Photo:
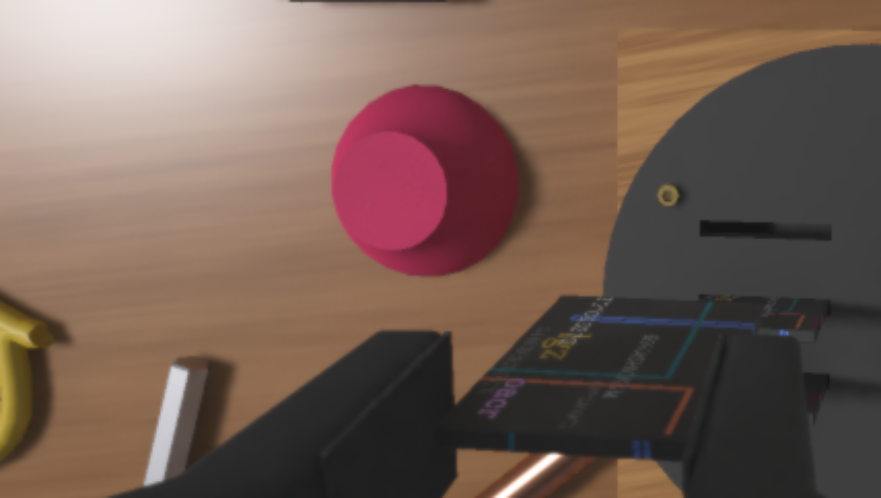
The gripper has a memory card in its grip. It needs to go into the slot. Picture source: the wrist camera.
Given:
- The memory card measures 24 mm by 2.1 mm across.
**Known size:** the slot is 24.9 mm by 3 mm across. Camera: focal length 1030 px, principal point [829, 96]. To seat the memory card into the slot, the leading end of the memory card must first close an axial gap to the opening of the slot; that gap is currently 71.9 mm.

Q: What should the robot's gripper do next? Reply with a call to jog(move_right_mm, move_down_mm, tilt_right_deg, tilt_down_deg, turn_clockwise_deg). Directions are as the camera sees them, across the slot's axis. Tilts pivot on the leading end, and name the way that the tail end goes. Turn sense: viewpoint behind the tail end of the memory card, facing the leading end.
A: jog(-0.3, 4.3, 0, -7, 0)
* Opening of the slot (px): [764, 230]
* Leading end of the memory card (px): [662, 307]
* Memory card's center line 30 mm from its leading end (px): [574, 434]
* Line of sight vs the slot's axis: 14°
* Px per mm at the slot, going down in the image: 5.3
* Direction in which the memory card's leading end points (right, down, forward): [0.10, -0.18, 0.98]
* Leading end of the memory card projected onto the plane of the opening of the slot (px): [766, 207]
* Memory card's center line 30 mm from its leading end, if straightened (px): [570, 394]
